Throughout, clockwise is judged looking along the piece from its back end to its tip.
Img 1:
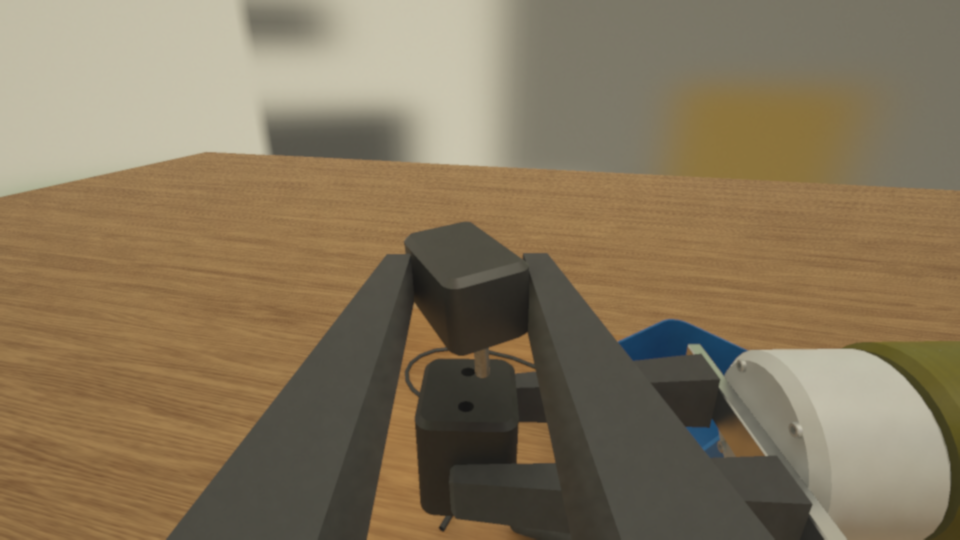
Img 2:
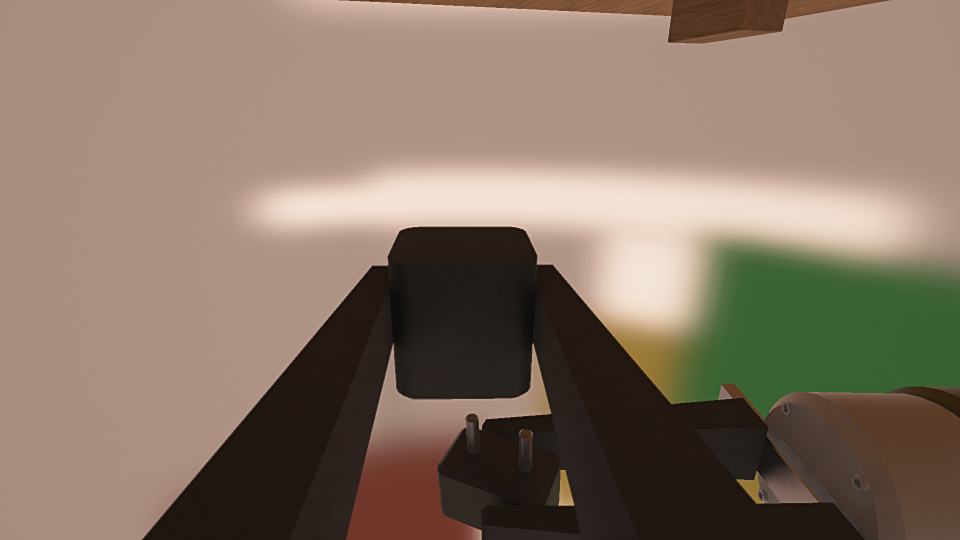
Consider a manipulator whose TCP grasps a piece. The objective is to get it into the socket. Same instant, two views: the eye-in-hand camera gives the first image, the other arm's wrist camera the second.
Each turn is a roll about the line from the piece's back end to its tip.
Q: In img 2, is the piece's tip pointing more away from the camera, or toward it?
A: Toward
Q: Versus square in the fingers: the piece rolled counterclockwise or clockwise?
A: Counterclockwise
